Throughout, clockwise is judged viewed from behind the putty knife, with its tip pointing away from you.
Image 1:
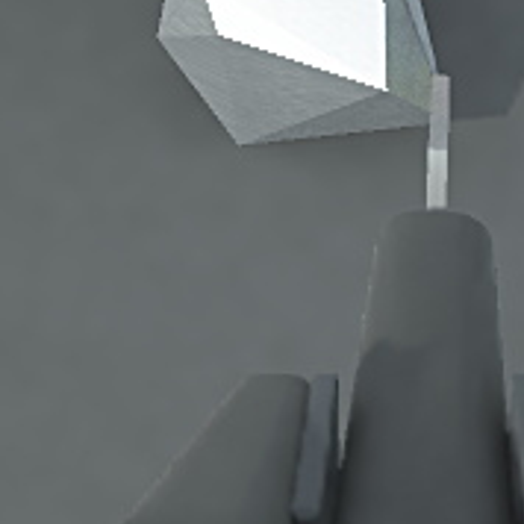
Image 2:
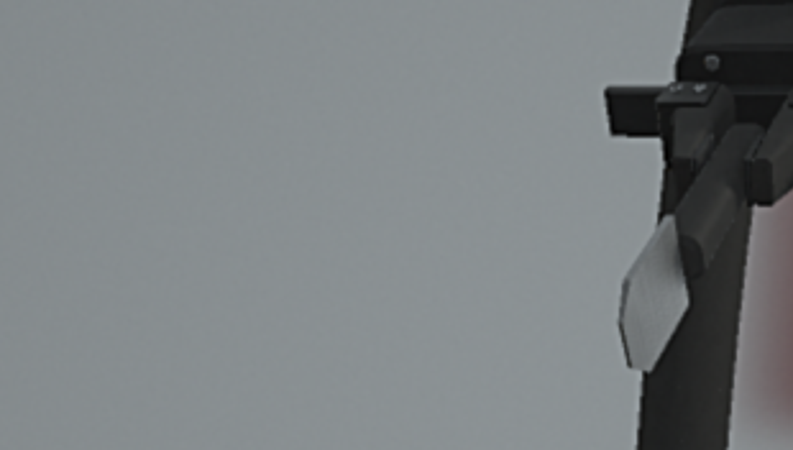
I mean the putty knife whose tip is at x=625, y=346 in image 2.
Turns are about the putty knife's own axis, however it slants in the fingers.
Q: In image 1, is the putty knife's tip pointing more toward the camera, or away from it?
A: away
